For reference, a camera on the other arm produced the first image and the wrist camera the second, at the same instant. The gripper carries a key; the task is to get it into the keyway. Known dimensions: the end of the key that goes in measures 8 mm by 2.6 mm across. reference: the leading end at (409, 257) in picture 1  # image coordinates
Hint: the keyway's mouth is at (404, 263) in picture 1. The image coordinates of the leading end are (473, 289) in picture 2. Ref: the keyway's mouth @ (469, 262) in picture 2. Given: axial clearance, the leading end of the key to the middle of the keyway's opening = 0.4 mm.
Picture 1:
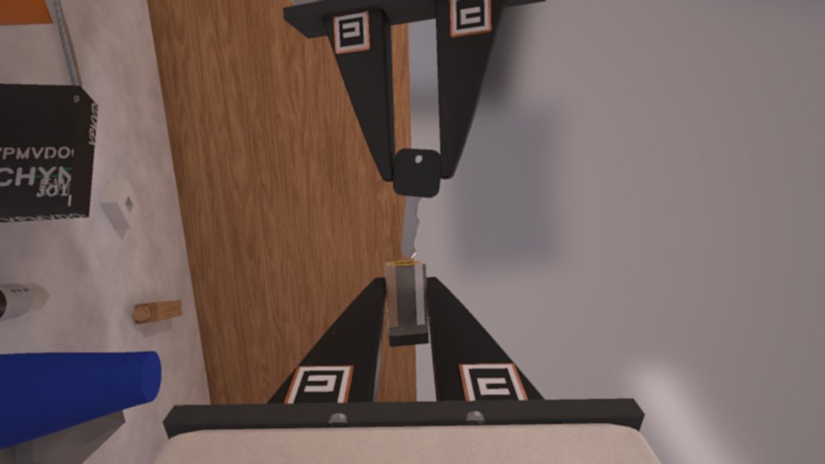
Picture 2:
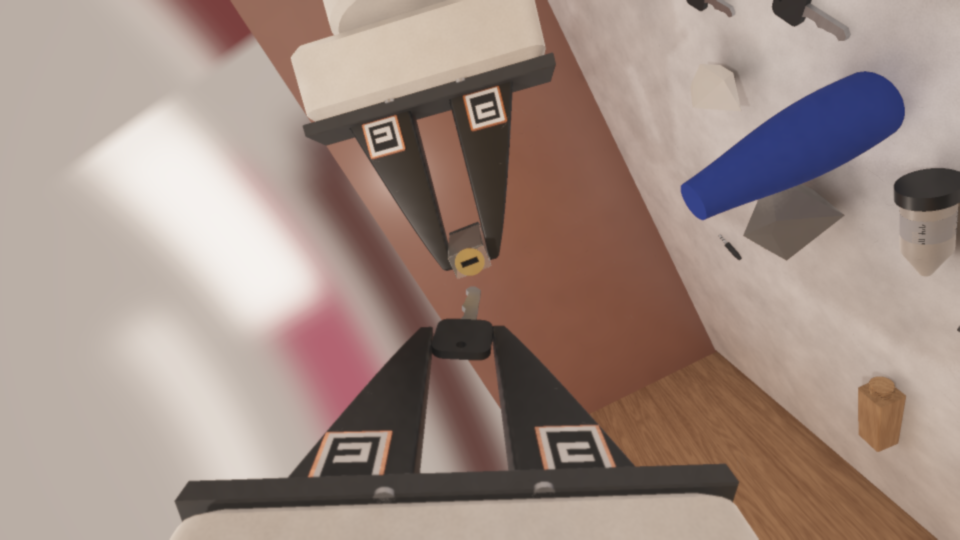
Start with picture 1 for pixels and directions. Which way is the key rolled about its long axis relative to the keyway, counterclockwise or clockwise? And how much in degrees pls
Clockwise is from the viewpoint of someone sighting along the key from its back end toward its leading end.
22° clockwise
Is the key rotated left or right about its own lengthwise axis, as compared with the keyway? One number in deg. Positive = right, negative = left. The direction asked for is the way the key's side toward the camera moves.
-22
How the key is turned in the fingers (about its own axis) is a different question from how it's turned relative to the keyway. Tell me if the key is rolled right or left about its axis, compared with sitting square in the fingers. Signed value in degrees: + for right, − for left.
0
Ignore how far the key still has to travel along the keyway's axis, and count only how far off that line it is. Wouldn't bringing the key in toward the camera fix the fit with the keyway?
Yes
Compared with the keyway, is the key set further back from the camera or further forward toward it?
Further back
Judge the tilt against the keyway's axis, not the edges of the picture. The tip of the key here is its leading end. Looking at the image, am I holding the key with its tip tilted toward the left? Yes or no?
Yes
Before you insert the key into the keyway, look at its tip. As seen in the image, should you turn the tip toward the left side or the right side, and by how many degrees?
The right side, 8 degrees
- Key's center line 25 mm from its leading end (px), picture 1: (414, 206)
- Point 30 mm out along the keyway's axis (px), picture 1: (401, 196)
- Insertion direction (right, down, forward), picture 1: [0.04, 1.00, 0.07]
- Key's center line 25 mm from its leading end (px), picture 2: (467, 316)
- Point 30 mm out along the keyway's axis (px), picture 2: (472, 290)
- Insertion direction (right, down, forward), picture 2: [-0.06, -0.40, 0.91]
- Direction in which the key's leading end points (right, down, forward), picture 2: [0.08, -0.43, 0.90]
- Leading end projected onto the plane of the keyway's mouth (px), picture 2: (473, 288)
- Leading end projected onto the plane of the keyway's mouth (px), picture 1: (409, 258)
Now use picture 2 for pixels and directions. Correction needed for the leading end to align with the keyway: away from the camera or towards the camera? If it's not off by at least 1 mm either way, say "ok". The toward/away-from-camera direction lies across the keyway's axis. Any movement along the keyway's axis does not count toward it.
Towards
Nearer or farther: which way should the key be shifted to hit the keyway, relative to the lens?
Nearer
